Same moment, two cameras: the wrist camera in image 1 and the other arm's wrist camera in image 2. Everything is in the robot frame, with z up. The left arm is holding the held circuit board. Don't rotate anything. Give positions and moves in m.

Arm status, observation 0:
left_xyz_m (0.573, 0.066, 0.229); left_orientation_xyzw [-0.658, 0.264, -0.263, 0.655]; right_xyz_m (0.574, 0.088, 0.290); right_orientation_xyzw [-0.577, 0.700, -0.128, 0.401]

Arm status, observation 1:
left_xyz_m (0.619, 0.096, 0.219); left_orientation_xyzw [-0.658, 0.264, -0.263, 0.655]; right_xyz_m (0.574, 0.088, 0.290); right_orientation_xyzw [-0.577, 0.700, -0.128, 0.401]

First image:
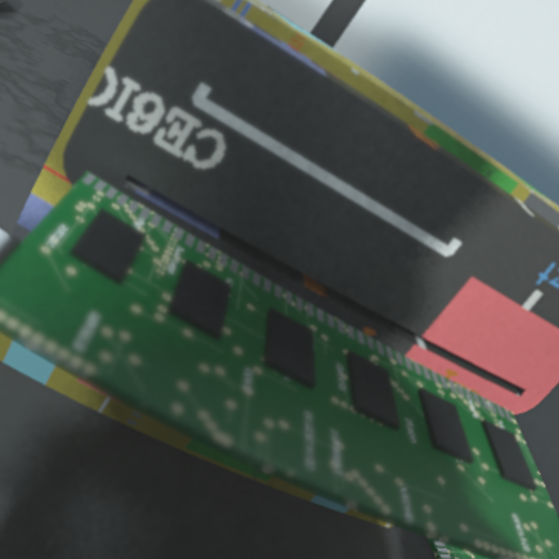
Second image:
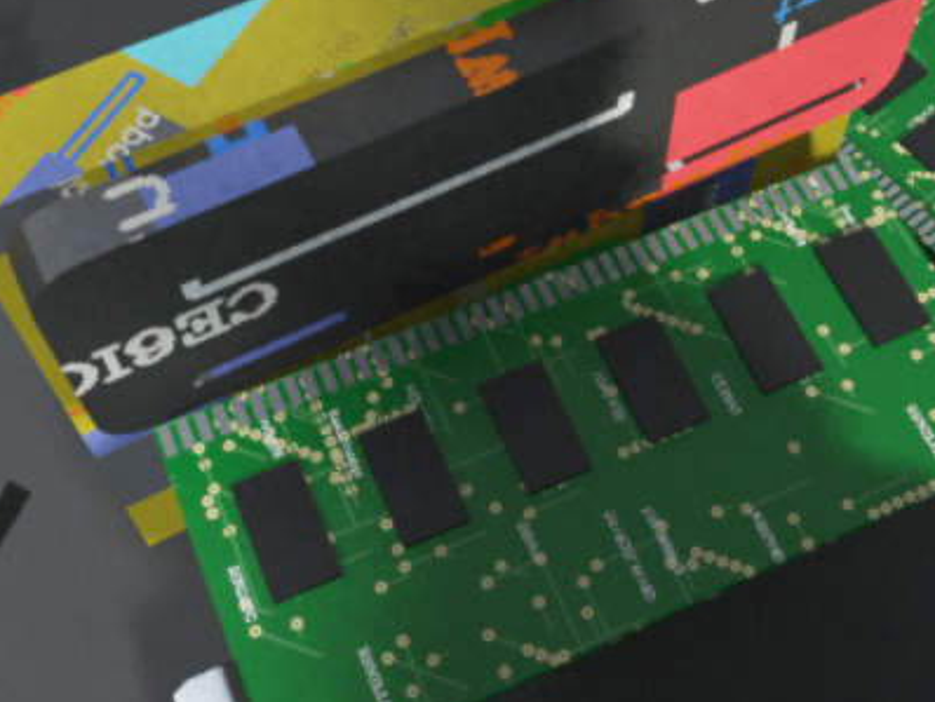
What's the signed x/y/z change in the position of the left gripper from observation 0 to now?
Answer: (0.046, 0.030, -0.010)
